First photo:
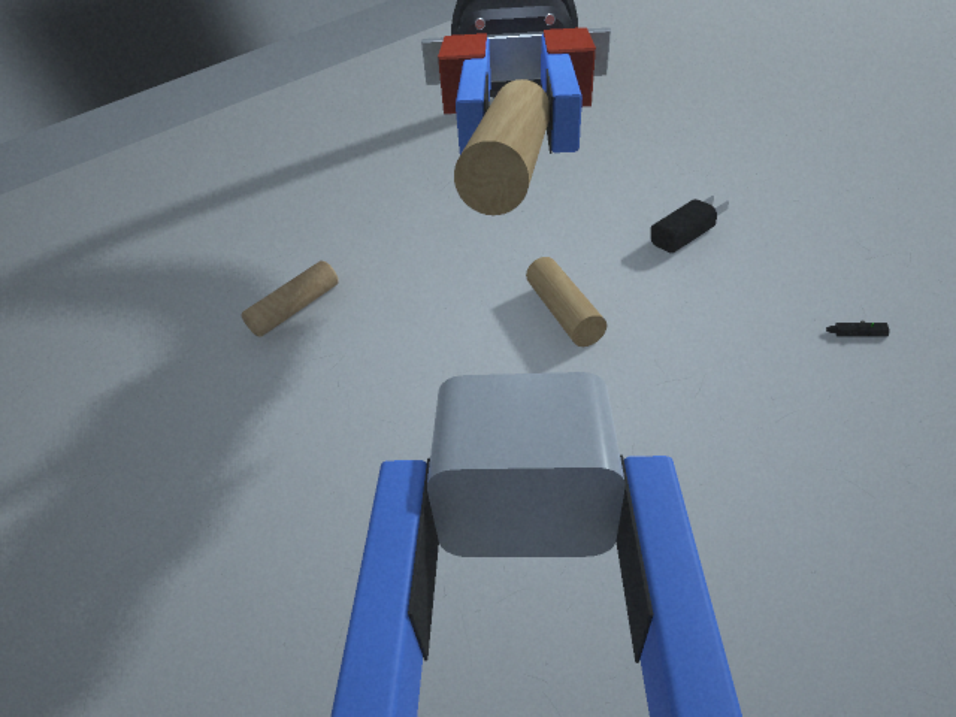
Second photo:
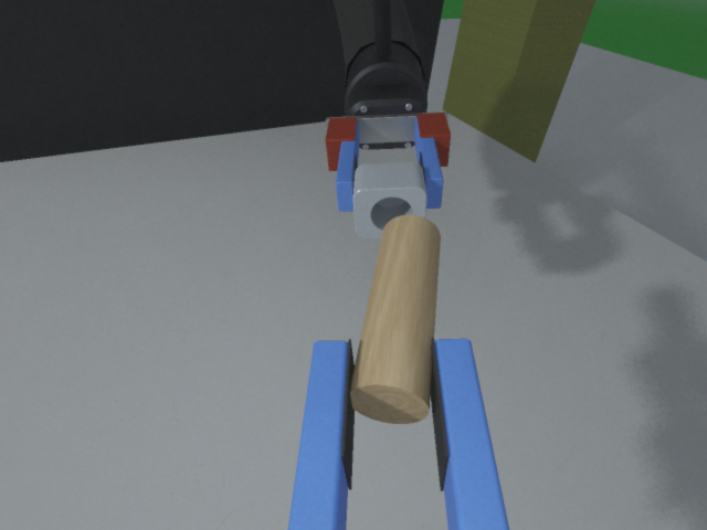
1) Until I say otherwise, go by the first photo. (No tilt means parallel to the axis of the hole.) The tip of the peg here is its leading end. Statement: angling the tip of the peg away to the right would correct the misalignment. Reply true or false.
true
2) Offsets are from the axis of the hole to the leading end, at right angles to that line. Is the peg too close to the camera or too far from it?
Too close
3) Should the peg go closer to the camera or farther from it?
Farther
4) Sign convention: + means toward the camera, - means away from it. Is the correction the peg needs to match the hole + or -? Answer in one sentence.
The correction is -.
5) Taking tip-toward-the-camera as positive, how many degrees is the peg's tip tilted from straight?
3.3 degrees
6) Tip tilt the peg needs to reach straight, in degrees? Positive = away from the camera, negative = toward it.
+3.3°
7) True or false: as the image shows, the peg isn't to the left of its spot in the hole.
False
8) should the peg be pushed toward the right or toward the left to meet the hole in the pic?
toward the right
